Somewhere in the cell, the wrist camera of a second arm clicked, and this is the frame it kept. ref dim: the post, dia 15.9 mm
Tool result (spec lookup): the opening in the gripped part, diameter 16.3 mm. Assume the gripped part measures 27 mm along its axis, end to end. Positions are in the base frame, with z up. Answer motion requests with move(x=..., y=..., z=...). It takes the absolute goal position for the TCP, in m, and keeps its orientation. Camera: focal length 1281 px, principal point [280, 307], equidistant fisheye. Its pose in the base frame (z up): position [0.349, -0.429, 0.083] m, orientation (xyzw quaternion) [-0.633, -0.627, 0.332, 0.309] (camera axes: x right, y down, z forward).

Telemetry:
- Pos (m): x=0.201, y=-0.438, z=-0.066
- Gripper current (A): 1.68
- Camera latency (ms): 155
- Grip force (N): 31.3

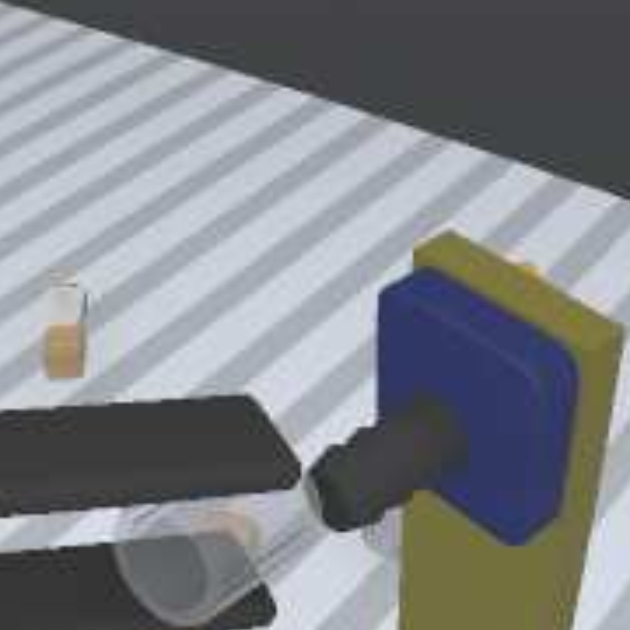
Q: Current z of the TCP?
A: -0.066 m
